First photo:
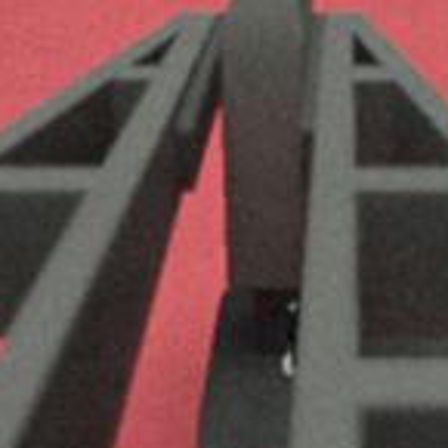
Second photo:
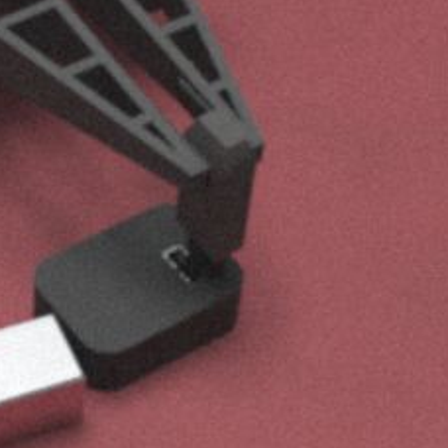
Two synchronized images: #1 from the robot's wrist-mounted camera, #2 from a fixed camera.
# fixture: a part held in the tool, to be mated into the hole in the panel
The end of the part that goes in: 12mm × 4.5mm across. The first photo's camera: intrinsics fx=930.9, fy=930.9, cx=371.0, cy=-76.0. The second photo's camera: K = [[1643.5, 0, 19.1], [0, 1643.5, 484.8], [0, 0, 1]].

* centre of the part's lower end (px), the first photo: (274, 323)
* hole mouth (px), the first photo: (310, 337)
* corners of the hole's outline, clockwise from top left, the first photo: (292, 305), (329, 304), (330, 371), (288, 372)
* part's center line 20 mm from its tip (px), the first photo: (272, 189)
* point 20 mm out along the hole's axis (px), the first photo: (309, 201)
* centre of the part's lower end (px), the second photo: (204, 263)
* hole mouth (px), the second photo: (185, 265)
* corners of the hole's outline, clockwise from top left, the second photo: (164, 254), (179, 246), (206, 276), (191, 283)
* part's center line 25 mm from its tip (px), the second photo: (213, 198)
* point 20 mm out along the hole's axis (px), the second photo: (191, 214)
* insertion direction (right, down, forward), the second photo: [0.00, 0.56, 0.83]
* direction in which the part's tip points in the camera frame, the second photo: [0.00, 0.56, 0.83]
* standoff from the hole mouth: 0.2 mm
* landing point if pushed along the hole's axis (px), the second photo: (204, 263)
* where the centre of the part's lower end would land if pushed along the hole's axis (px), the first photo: (274, 324)
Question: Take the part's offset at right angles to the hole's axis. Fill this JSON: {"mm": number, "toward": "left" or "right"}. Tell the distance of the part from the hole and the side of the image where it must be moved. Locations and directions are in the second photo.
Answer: {"mm": 5.2, "toward": "left"}
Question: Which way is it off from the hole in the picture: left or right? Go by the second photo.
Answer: Right
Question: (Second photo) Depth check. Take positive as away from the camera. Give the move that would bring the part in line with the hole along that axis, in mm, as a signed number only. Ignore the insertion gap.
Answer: -1.3
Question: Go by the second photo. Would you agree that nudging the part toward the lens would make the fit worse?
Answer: No
